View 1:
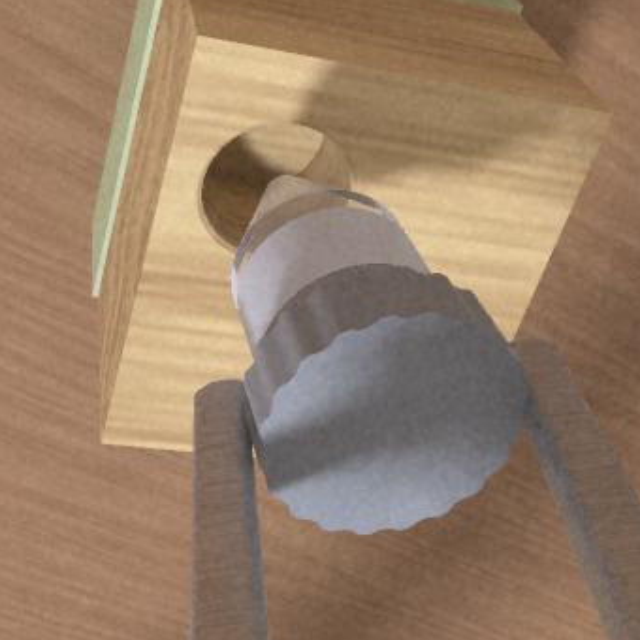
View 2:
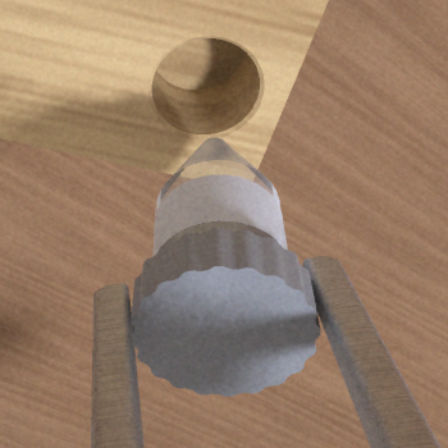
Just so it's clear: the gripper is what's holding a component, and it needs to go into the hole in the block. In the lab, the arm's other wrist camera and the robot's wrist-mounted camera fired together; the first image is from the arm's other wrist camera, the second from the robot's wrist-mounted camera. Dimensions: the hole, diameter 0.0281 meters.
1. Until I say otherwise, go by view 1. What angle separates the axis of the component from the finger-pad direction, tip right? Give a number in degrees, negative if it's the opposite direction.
-8

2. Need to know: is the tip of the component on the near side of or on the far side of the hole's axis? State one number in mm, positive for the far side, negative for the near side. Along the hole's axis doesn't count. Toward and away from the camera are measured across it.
-9

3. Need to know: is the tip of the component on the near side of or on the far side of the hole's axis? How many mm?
Near side, 9 mm

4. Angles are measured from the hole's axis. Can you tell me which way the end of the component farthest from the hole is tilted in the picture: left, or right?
Right

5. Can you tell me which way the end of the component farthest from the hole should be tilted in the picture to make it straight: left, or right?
Left
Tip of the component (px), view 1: (284, 193)
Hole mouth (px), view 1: (277, 193)
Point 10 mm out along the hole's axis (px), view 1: (286, 222)
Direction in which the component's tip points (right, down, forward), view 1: [-0.21, -0.48, 0.85]
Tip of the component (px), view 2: (214, 148)
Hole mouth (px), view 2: (206, 90)
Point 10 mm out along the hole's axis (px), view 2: (209, 109)
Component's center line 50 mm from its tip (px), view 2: (222, 293)
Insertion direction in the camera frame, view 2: [-0.02, -0.55, 0.83]
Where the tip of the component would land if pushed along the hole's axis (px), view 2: (208, 119)
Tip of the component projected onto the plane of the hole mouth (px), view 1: (271, 152)
